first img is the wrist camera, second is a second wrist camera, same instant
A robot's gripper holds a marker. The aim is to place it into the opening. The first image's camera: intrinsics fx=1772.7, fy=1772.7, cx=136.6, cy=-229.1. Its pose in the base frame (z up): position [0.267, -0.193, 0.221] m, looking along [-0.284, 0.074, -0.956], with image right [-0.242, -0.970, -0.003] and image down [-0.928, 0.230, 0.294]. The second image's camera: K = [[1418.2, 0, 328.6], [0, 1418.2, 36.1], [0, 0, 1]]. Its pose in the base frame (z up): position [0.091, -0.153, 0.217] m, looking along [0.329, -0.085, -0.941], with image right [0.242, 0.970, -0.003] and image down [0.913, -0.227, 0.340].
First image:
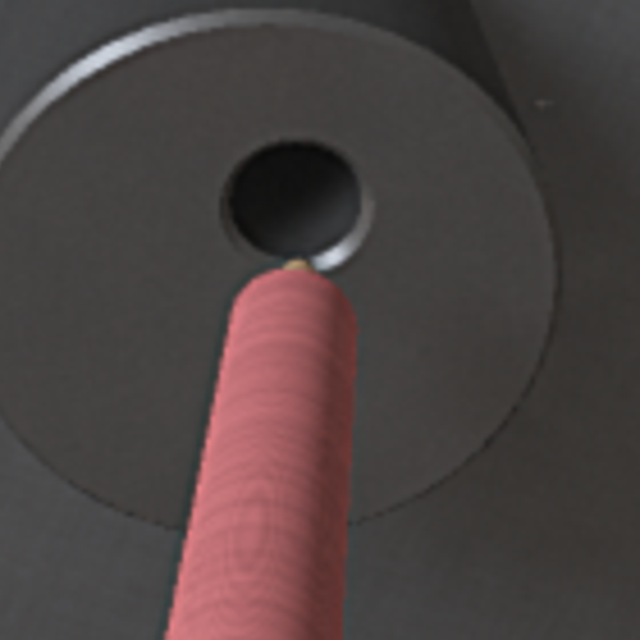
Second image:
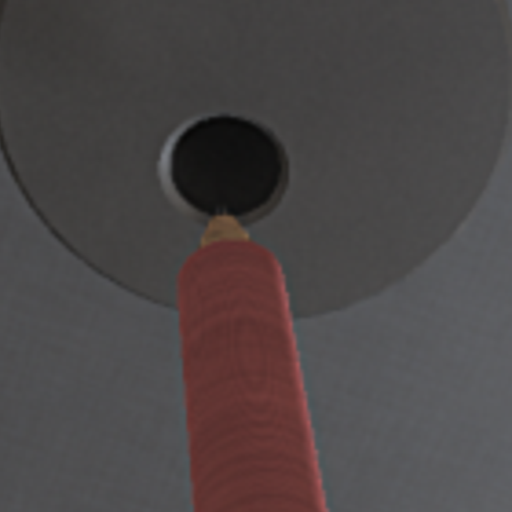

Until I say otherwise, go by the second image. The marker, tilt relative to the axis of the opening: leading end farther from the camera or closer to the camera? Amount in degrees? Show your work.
If it were straight, the marker would be seen about 27° from end-on
It's seen about 34° from end-on
Its tail end leans 34 - 27 = 7° farther from the camera, so its leading end points closer to the camera
Answer: 7 deg closer
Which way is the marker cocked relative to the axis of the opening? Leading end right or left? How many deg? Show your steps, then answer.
Leading end at [220, 210]
30 mm back along its center line: [241, 373]
If it were straight, that would be at [198, 344]
The difference has a component of 47.7 px right
At about 9.77 px/mm, that's 47.7 / 9.77 = 4.9 mm
Its tail end leans asin(4.9 / 30) = 9° that way, so its leading end points left
Answer: 9 deg left
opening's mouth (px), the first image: [296, 207]
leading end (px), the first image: [302, 261]
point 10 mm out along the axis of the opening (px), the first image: [304, 258]
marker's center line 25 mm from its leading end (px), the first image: [287, 383]
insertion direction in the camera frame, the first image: [0.00, -0.29, 0.96]
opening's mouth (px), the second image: [224, 171]
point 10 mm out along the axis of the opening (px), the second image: [218, 206]
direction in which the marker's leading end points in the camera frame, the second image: [-0.14, -0.45, 0.88]
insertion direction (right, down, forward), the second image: [0.00, -0.34, 0.94]
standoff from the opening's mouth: 10.7 mm
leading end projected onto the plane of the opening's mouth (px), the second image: [226, 172]
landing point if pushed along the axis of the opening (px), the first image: [294, 206]
